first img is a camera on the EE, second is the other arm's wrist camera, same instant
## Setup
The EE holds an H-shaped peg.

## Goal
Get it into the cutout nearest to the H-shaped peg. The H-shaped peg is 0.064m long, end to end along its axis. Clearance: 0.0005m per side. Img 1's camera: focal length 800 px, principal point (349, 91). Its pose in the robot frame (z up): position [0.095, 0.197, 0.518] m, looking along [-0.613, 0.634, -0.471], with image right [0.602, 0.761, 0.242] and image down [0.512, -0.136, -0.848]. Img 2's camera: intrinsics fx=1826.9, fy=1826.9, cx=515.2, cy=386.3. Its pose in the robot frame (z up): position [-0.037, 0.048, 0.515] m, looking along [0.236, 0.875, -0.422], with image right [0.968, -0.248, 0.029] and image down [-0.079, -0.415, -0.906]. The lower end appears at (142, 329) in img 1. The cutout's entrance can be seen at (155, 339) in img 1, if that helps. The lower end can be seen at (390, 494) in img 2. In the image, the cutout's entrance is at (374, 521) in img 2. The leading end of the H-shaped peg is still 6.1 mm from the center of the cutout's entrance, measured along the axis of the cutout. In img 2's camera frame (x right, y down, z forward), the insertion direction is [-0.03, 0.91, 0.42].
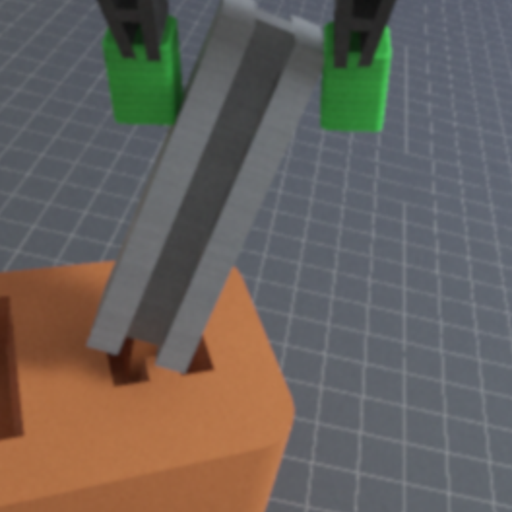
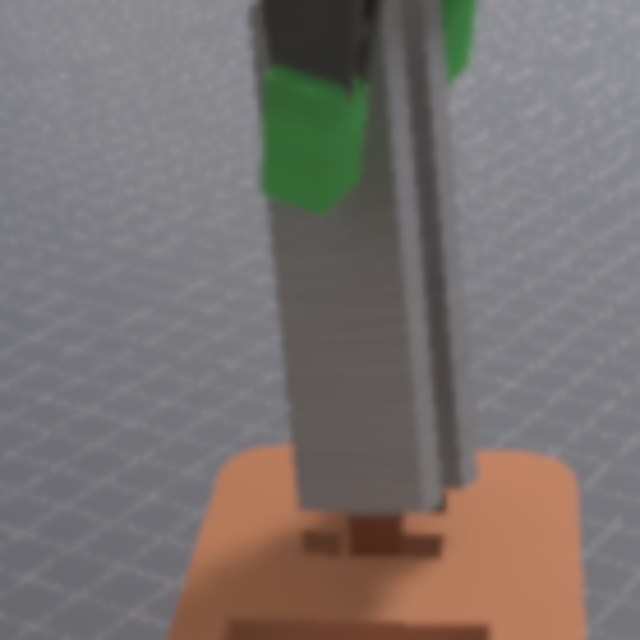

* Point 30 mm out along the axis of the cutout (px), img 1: (176, 220)
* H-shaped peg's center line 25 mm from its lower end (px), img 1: (190, 217)
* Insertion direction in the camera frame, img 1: [-0.24, 0.85, 0.47]
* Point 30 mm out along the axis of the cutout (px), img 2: (373, 316)
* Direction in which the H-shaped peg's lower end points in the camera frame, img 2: [0.07, 0.98, 0.19]
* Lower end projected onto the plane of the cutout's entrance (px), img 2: (390, 535)
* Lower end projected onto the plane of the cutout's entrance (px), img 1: (138, 351)
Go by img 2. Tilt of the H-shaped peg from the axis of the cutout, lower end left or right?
Right
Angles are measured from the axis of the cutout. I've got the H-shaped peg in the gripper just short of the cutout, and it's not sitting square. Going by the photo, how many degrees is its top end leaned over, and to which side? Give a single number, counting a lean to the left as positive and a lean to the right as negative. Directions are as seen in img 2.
5°
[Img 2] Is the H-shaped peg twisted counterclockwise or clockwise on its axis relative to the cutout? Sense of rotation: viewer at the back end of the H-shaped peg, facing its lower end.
Clockwise
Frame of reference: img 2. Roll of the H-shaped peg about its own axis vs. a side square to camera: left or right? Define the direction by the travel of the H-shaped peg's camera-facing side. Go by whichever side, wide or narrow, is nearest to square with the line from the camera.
Left
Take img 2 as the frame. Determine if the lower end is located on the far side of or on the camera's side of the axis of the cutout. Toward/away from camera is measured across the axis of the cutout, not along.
Camera's side
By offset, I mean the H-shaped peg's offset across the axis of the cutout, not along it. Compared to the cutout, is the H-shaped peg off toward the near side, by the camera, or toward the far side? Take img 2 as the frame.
Toward the near side, 3.8 mm.
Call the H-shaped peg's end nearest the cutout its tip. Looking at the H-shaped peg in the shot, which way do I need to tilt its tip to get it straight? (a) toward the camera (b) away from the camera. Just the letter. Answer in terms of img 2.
b
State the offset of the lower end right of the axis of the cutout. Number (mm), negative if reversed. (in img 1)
-2.6
